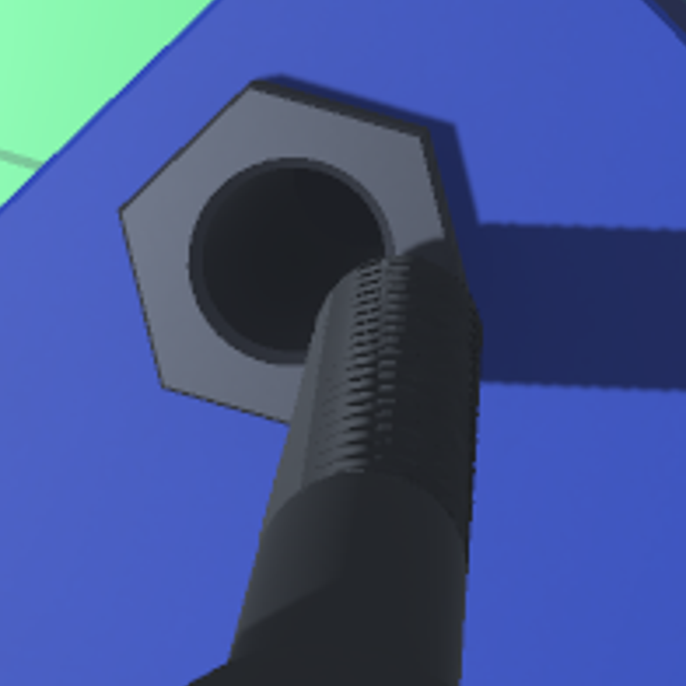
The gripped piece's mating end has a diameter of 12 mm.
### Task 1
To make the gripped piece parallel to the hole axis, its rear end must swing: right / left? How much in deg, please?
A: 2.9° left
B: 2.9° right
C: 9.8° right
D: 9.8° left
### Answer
A
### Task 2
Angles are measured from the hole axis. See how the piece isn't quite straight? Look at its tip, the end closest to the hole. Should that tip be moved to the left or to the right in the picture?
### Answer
Right
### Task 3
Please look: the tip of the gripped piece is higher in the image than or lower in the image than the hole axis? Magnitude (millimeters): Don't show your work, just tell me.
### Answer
4.3 mm lower
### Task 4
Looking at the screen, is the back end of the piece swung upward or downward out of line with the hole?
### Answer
downward
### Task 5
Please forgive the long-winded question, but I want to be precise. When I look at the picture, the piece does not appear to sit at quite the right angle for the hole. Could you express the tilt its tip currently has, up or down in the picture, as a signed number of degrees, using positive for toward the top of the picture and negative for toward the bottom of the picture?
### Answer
+8.5°
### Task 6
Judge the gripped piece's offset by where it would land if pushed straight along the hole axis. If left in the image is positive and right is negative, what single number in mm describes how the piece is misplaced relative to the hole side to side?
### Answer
-8.3 mm
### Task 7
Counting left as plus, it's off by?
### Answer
-8.3 mm
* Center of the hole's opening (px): [291, 261]
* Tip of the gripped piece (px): [400, 331]
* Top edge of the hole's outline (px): [292, 169]
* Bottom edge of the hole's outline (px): [291, 354]
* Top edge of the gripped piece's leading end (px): [399, 253]
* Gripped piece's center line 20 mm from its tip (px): [381, 449]
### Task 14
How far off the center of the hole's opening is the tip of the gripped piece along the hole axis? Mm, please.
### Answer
Can't tell exactly from nearly end-on: probably 0 to 9 mm. A side view would settle it.
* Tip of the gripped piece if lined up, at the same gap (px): [284, 270]
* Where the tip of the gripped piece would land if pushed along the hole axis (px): [405, 321]
